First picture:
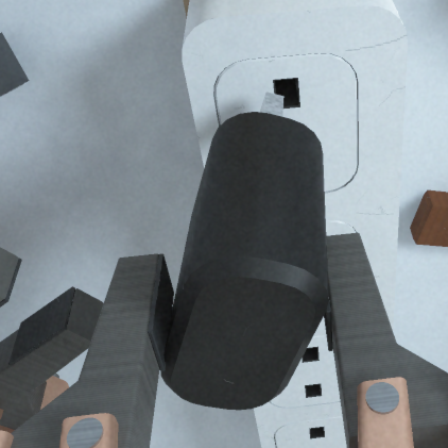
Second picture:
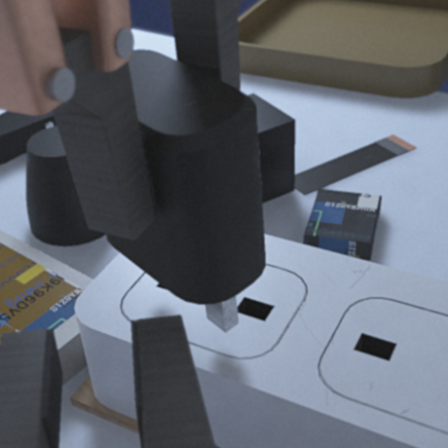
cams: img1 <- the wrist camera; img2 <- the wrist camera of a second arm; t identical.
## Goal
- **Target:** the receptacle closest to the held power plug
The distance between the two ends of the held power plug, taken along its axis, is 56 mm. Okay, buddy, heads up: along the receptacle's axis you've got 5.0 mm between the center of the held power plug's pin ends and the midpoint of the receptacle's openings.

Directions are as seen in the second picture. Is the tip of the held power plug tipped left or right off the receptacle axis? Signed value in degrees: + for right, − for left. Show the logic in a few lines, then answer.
Tip at (191, 298)
50 mm back along its center line: (162, 117)
If it were straight, that would be at (172, 107)
The difference has a component of 10.7 px left
At about 5.19 px/mm, that's 10.7 / 5.19 = 2.1 mm
Its back end leans asin(2.1 / 50) = 2° that way, so its tip points right
Answer: 2
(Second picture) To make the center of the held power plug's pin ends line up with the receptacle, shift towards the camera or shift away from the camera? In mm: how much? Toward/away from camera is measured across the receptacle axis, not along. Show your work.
The second picture: tip at (191, 298), receptacle at (213, 296)
The first picture: tip at (258, 141), receptacle at (290, 132)
Let g be the gap along the axis, d the offset away from the second picture's camera, and s the offset to the right in the second picture
s ≈ -5.4 mm
In the second picture it looks -0.1 mm out along the axis: 0.74 g + 0.67 d + 0.01 s = -0.1
In the first picture it looks 1.5 mm out along the axis: 0.59 g - 0.42 d + 0.7 s = 1.5
Solving: g = 5.0 mm, d = -5.6 mm
Answer: Away, 5.6 mm
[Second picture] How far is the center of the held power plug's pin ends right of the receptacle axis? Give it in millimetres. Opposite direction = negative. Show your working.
Tip at (191, 298), receptacle at (213, 296)
Gap along the axis ≈ 5.0 mm
Pushed straight in, it lands at (192, 313)
Its miss has a component of 22.3 px left
Scale that way ≈ 4.11 px/mm
Offset = 22.3 / 4.11 = 5.4 mm
Answer: -5.4
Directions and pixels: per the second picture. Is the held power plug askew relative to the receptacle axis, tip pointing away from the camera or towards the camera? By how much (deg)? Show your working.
If it were straight, the held power plug would be seen about 48° from end-on
It's seen about 44° from end-on
Its back end leans 48 - 44 = 4° towards the camera, so its tip points away from the camera
Answer: Away, 4°
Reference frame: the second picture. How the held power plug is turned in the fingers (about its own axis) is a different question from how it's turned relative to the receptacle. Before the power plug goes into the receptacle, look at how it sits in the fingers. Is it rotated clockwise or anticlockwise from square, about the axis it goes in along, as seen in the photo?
It's rotated clockwise from square.
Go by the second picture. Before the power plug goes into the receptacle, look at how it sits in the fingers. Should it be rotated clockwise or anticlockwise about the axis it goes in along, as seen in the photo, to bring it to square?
It should be rotated anticlockwise.
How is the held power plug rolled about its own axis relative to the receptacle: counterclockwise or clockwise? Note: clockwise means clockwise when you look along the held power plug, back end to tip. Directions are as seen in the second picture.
Clockwise
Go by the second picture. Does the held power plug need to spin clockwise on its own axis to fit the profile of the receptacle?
No
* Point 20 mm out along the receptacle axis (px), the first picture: (296, 186)
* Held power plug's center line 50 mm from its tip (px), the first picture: (242, 318)
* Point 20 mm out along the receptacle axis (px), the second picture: (208, 231)
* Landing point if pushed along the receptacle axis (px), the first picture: (258, 129)
